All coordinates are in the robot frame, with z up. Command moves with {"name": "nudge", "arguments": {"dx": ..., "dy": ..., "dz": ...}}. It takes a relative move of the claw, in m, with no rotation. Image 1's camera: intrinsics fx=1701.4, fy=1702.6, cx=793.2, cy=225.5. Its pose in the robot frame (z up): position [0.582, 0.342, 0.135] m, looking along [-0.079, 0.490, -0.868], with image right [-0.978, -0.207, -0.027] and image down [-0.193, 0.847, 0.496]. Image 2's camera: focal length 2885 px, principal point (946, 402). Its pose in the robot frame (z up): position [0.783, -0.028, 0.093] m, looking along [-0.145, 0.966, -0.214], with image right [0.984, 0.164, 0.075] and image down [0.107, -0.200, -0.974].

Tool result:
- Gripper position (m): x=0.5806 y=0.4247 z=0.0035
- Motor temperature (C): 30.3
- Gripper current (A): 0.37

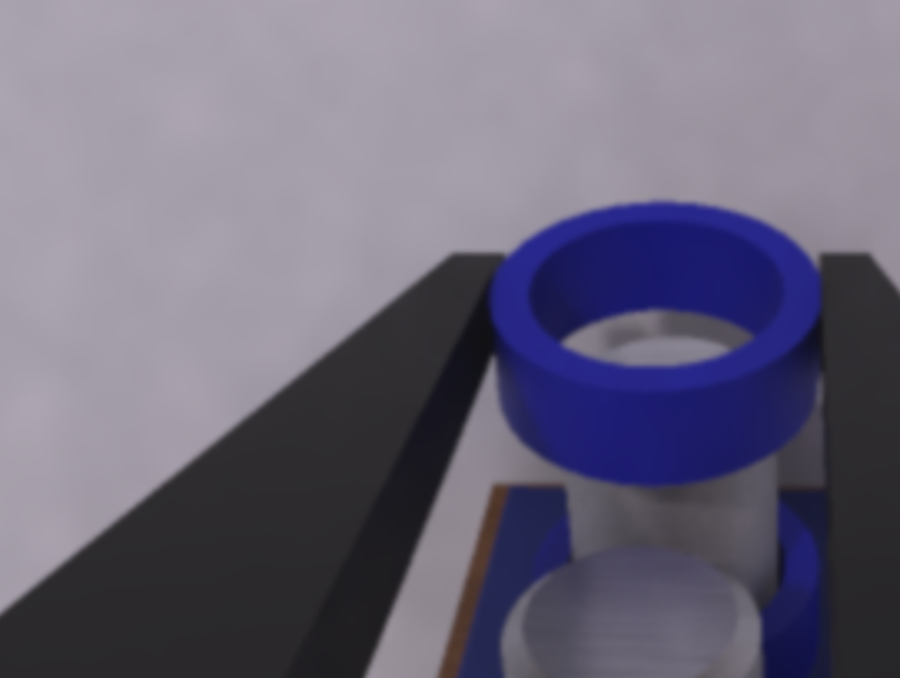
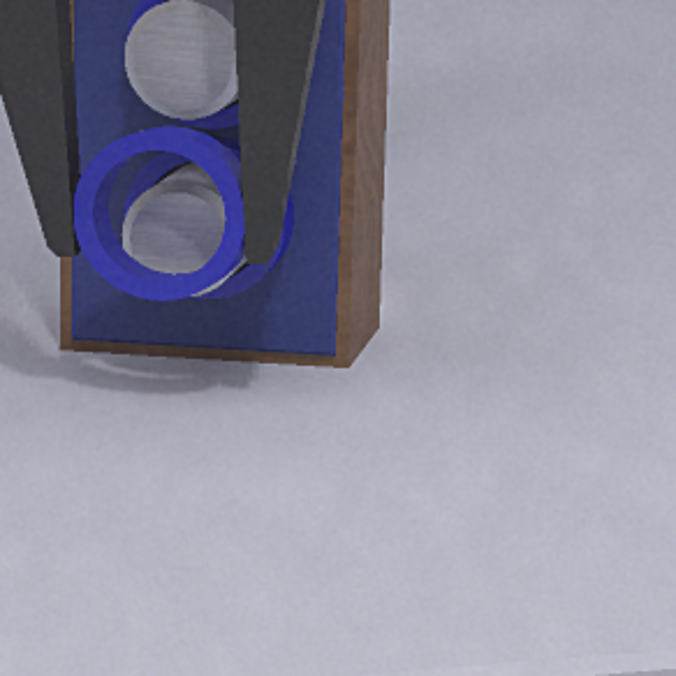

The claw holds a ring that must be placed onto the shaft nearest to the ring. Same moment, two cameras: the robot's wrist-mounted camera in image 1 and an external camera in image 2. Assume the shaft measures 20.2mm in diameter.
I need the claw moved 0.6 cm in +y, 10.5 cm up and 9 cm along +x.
{"name": "nudge", "arguments": {"dx": 0.0900, "dy": 0.0060, "dz": 0.1050}}
